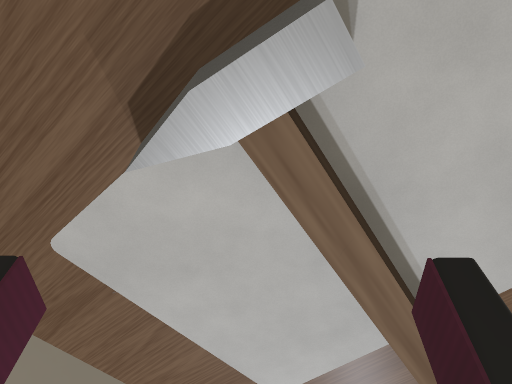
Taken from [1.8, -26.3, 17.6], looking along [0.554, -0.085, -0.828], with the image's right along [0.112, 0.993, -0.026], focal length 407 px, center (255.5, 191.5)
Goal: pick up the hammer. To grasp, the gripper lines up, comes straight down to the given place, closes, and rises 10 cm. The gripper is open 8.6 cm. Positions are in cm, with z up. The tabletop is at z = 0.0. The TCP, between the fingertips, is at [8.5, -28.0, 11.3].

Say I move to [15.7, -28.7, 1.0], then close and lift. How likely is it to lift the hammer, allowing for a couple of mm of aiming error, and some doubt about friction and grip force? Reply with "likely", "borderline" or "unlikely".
unlikely
